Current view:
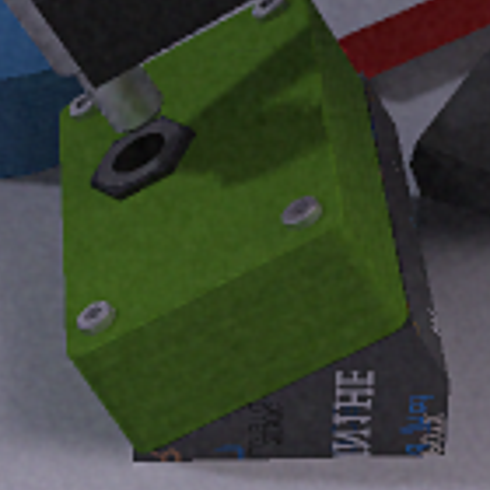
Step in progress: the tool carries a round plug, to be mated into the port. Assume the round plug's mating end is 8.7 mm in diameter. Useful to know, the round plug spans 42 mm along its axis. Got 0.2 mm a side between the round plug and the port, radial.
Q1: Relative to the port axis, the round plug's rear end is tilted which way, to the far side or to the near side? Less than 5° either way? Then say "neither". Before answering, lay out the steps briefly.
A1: Tip at (142, 118)
10 mm back along its center line: (106, 66)
If it were straight, that would be at (108, 66)
The difference has a component of 1.1 px to the far side
At about 2.95 px/mm, that's 1.1 / 2.95 = 0.4 mm
Its rear end leans asin(0.4 / 10) = 2° that way, so its tip points to the near side
Answer: neither
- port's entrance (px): (138, 153)
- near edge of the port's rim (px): (146, 164)
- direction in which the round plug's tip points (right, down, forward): [0.56, 0.68, 0.47]
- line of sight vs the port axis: 63°
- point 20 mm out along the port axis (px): (69, 50)
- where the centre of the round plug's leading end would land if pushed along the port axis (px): (163, 150)
